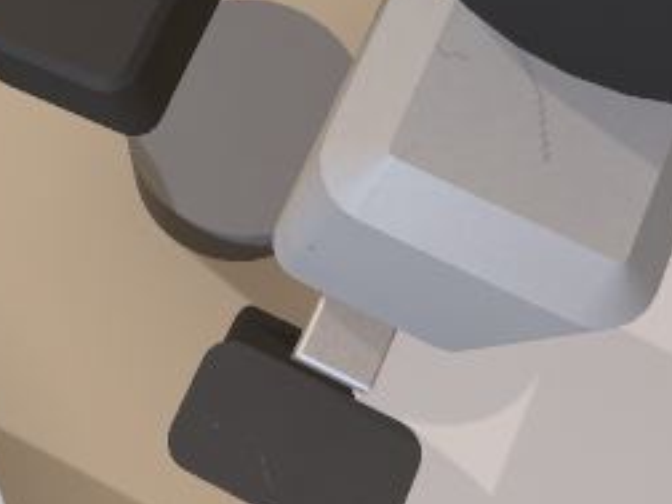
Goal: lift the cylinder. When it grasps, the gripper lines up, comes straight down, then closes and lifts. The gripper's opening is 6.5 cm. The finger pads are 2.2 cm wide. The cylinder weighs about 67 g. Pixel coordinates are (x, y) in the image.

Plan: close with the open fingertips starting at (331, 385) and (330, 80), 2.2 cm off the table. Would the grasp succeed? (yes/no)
no
